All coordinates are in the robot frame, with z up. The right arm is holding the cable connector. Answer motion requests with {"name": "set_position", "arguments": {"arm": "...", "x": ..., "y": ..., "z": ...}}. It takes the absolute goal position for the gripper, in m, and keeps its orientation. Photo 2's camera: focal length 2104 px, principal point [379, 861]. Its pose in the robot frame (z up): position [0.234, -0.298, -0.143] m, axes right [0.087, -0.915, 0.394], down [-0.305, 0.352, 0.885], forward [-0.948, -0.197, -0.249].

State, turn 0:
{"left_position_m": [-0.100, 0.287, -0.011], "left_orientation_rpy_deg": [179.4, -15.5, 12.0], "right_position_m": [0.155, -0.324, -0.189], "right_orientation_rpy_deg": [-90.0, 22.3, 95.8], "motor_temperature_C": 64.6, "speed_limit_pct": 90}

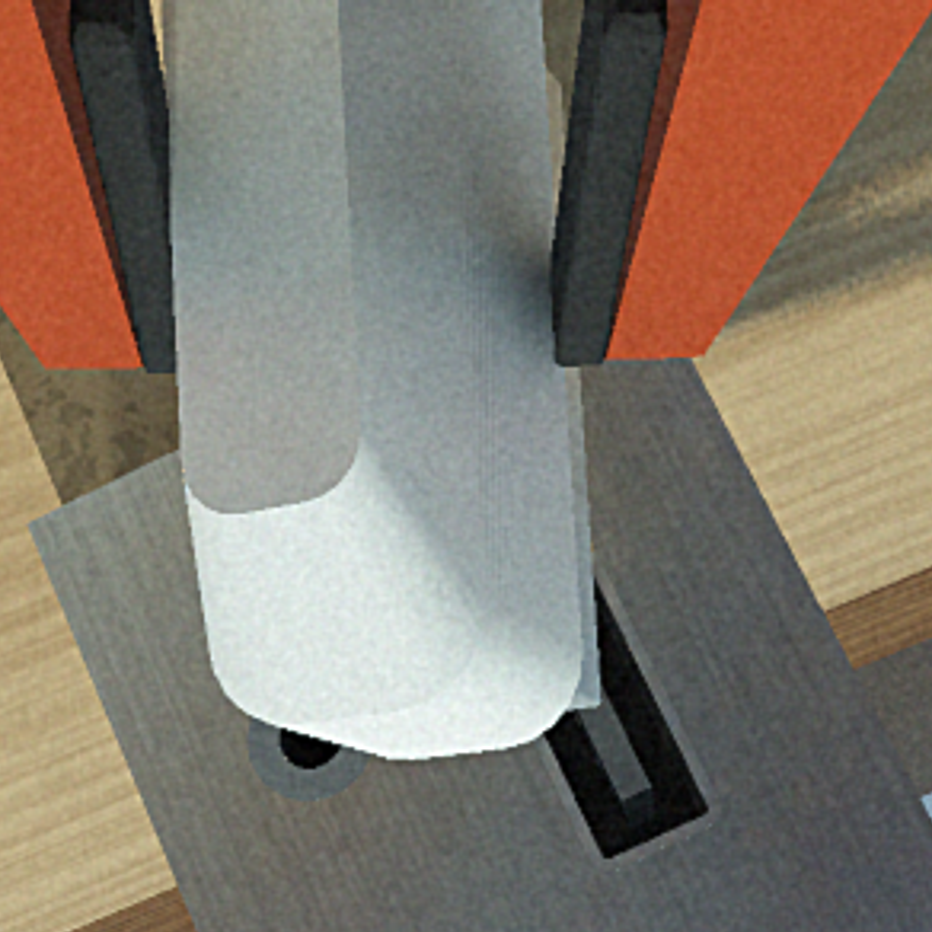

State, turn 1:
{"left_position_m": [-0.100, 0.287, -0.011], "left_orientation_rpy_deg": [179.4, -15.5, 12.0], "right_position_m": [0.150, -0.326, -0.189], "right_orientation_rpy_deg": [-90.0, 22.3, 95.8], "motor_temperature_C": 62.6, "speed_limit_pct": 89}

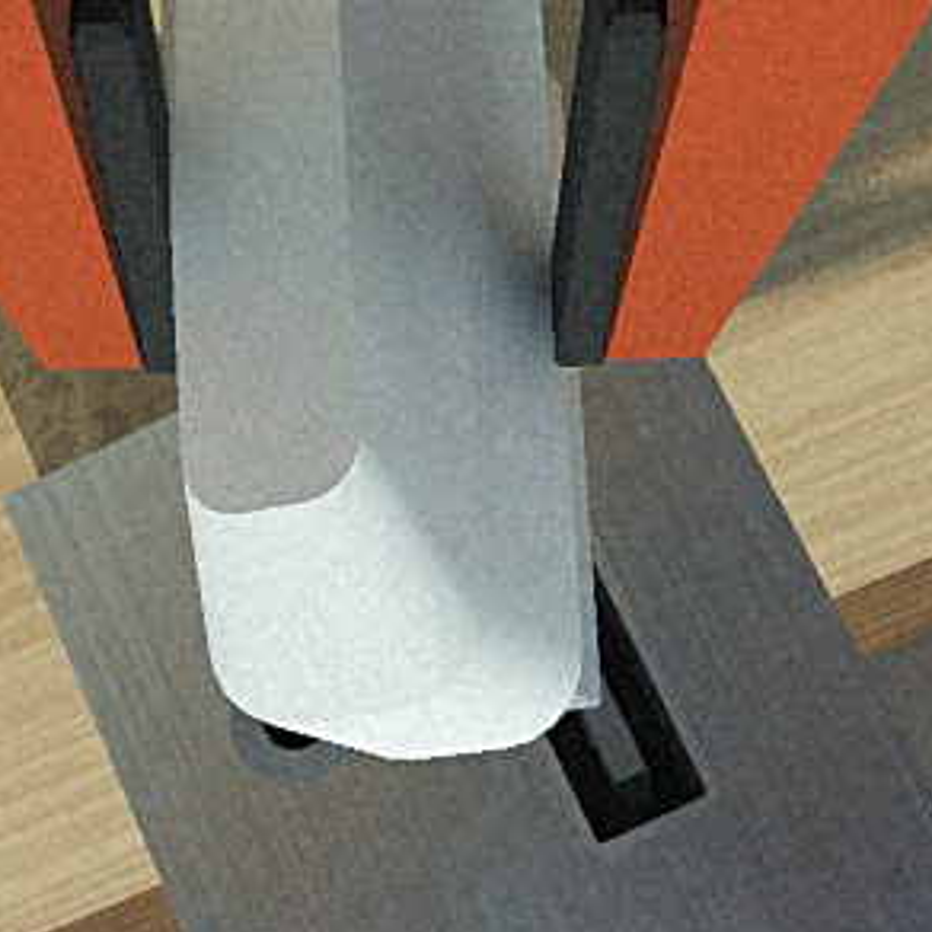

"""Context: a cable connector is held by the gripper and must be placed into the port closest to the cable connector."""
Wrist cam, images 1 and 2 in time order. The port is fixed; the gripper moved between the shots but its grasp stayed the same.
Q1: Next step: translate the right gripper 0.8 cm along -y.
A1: {"name": "set_position", "arguments": {"arm": "right", "x": 0.150, "y": -0.334, "z": -0.189}}
